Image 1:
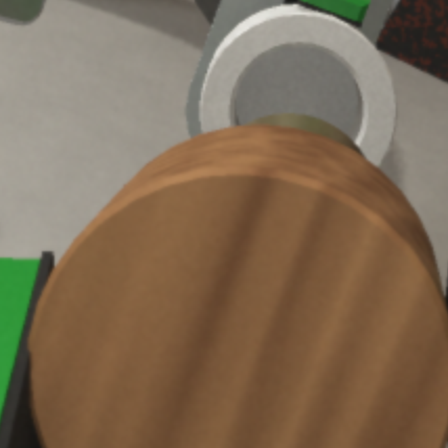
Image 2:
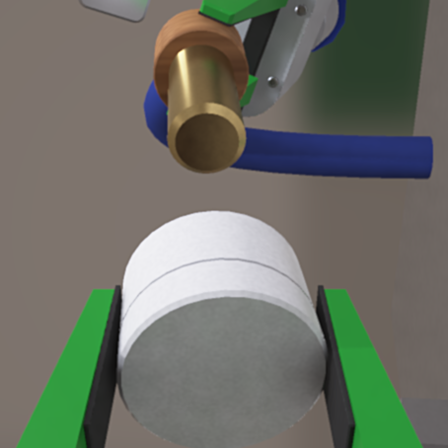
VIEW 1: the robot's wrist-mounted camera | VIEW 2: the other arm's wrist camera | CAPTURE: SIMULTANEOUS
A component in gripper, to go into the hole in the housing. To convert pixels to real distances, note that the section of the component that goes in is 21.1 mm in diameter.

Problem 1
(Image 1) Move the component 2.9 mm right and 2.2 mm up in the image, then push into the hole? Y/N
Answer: No. Tilt the component's rear end 4 deg right, pivoting on its tip. Then make that move, and push it straight in.
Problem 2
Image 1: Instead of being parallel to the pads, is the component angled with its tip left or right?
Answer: right
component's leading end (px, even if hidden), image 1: (289, 197)
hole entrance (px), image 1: (298, 111)
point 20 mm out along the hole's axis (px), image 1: (302, 129)
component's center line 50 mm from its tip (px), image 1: (259, 310)
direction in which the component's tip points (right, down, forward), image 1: [0.06, -0.16, 0.99]
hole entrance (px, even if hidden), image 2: (213, 287)
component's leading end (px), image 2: (207, 142)
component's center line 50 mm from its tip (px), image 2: (201, 73)
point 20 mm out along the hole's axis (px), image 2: (206, 232)
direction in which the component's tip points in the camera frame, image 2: [0.06, 0.57, -0.82]
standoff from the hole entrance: 62.9 mm
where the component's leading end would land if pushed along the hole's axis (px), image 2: (229, 278)
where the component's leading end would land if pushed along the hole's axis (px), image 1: (281, 125)
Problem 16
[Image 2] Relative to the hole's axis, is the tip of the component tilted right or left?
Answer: left
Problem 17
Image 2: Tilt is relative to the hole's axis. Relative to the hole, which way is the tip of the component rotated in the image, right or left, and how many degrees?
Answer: Left, 2 degrees
